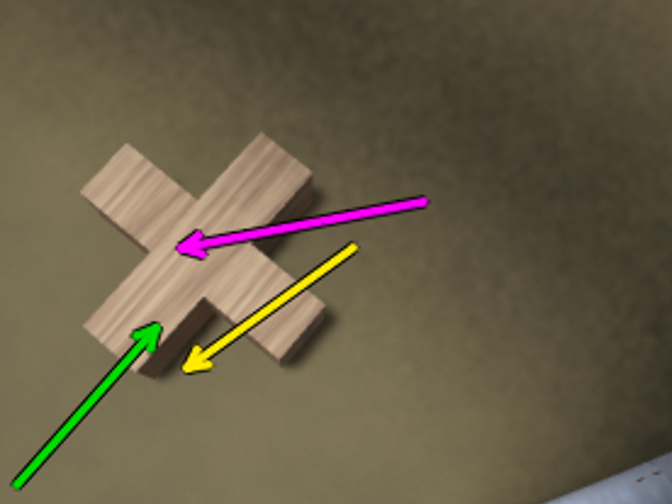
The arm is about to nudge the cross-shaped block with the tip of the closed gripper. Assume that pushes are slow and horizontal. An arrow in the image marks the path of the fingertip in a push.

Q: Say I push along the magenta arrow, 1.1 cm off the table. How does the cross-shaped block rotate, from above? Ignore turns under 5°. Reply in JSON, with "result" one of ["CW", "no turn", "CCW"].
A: {"result": "CCW"}
